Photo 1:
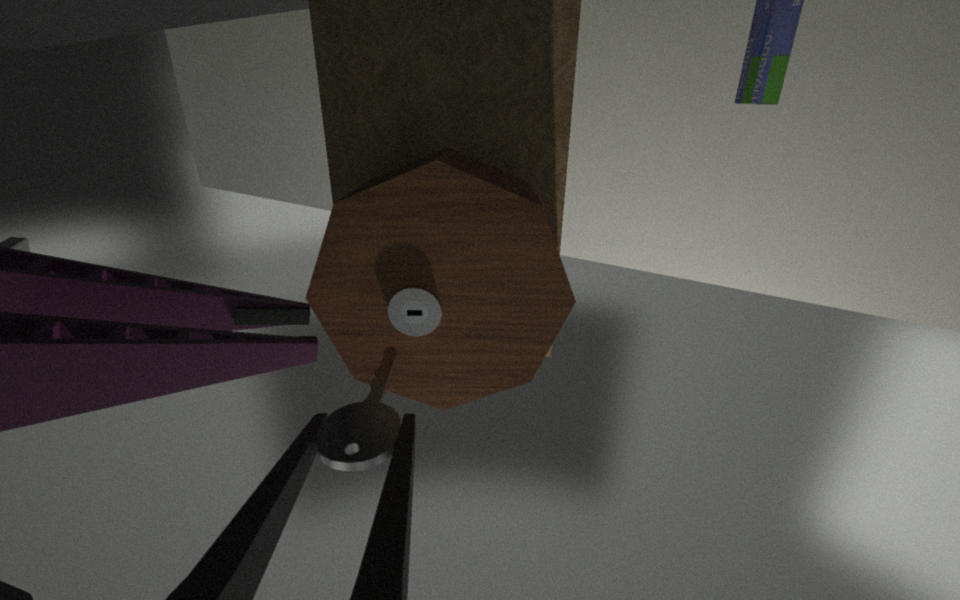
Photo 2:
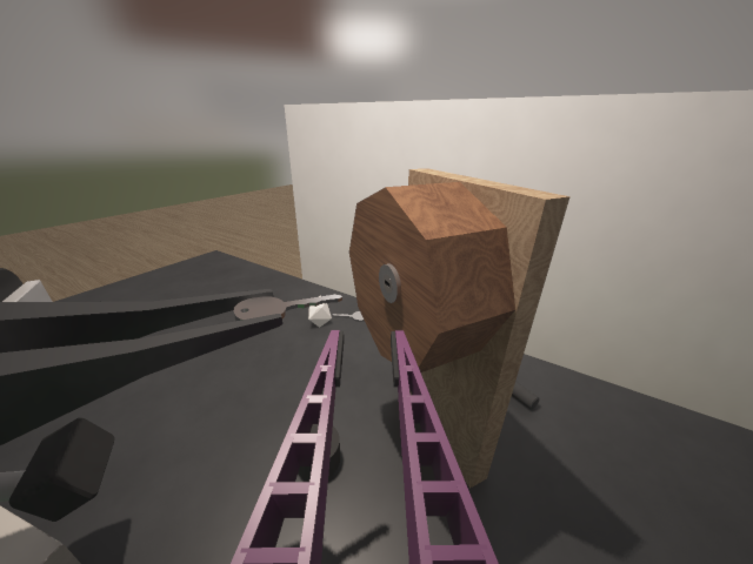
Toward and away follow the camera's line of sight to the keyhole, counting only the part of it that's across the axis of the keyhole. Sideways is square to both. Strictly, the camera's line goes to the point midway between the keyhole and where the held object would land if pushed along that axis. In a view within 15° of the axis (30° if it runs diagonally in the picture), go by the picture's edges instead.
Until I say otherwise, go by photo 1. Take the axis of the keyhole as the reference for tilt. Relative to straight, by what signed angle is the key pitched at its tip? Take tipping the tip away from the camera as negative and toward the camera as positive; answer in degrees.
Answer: +5°
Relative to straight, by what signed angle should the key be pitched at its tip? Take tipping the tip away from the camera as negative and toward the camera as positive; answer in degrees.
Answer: -5°
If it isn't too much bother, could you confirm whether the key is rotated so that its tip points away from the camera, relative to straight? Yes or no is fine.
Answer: No
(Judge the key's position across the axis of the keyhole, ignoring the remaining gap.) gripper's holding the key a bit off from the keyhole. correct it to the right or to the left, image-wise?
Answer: to the right
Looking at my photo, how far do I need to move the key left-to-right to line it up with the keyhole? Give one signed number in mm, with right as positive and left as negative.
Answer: +4.3 mm
